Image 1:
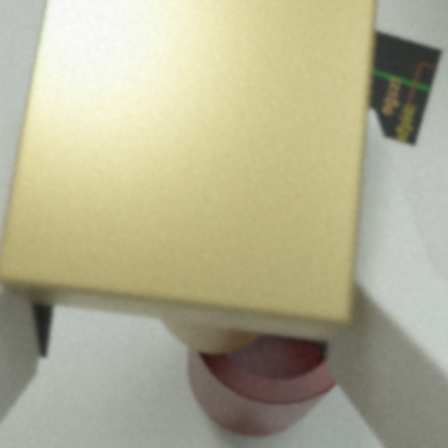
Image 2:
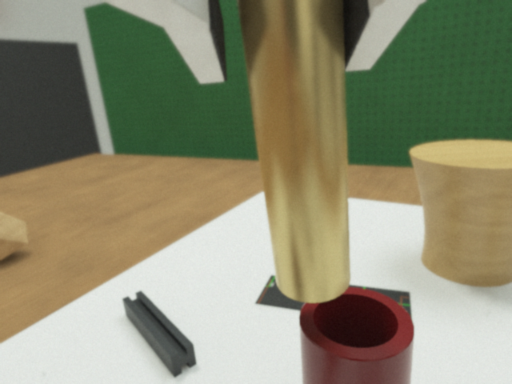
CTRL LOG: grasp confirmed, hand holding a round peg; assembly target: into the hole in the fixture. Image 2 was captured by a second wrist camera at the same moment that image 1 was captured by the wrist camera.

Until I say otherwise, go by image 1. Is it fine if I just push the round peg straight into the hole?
No. Swing the round peg's rear end 3° right and 7° up in the image, pivoting on its tip. Move the round peg 13.4 mm right. Then push it straight in.
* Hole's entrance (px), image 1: (276, 313)
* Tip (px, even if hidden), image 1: (215, 291)
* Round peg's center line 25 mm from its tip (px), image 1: (212, 271)
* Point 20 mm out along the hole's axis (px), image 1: (286, 289)
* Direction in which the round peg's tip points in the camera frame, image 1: [0.06, 0.28, 0.96]
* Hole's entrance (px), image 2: (354, 318)
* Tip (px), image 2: (313, 281)
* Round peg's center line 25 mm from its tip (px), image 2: (307, 215)
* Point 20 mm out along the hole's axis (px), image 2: (354, 265)
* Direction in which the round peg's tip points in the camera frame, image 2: [0.14, 0.90, 0.42]
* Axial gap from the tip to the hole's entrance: 14.8 mm
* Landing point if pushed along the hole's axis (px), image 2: (314, 318)
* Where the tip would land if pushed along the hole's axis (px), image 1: (213, 309)
